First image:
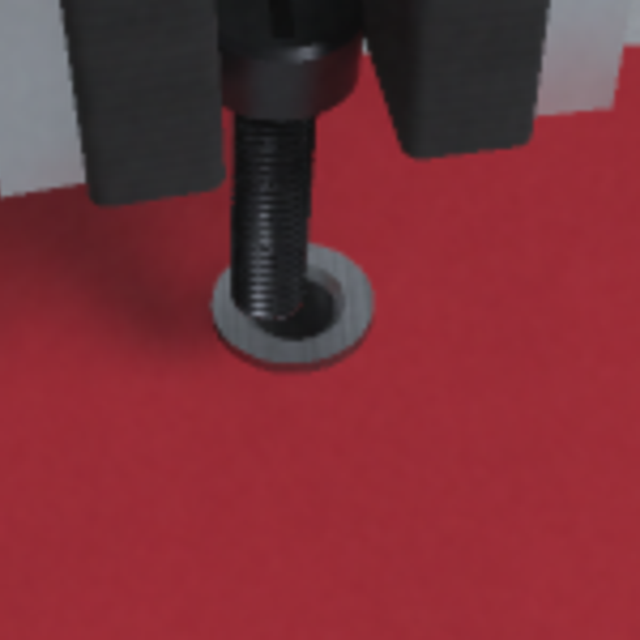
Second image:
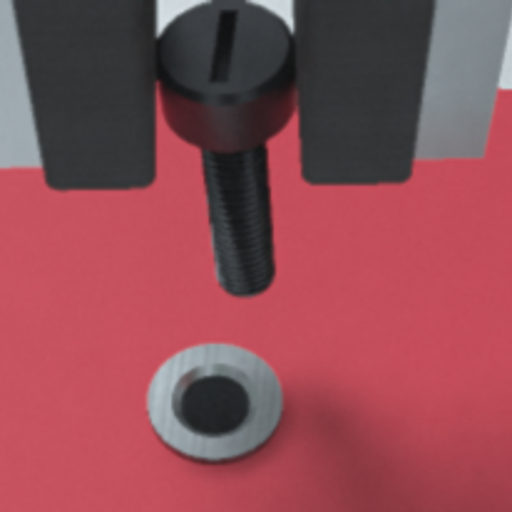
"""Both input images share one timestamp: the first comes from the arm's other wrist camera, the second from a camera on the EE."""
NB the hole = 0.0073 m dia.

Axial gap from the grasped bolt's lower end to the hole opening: 10.3 mm
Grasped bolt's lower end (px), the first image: x=267, y=294
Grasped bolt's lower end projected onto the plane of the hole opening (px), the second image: x=246, y=336
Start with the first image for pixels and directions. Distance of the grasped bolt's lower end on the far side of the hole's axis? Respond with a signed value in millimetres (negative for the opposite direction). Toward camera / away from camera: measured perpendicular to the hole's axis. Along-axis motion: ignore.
-8.3
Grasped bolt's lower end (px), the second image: x=246, y=275
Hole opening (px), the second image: x=215, y=399
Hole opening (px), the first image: x=292, y=301
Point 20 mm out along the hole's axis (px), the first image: x=288, y=132
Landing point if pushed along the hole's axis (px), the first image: x=271, y=376
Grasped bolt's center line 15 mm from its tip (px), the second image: x=236, y=171
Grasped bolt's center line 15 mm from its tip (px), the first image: x=273, y=156
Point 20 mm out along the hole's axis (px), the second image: x=209, y=280
